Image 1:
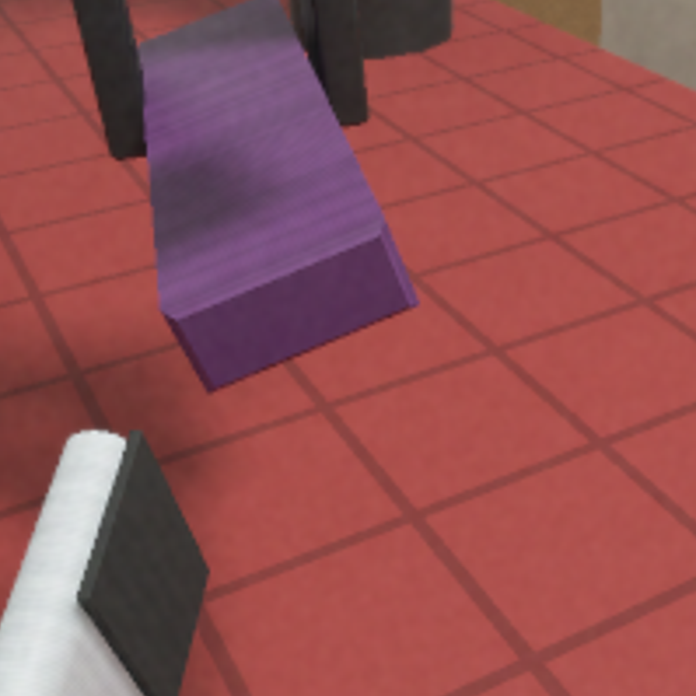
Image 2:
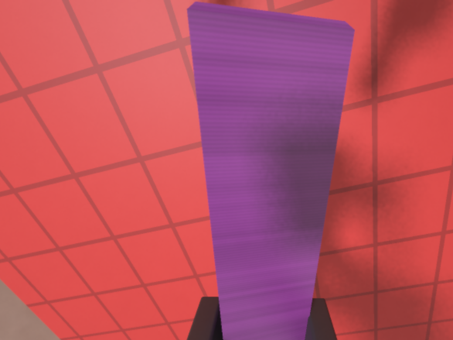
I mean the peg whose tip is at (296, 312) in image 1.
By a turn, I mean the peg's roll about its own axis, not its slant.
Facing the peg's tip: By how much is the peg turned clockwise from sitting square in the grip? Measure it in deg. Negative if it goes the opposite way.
-14.3

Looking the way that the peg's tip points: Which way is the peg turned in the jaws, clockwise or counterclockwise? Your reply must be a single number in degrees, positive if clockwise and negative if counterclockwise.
14.3

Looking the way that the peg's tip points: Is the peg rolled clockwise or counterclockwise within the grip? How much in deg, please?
clockwise, 14.3 degrees

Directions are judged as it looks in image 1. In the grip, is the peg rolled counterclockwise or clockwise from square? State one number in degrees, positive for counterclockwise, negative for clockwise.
14.3
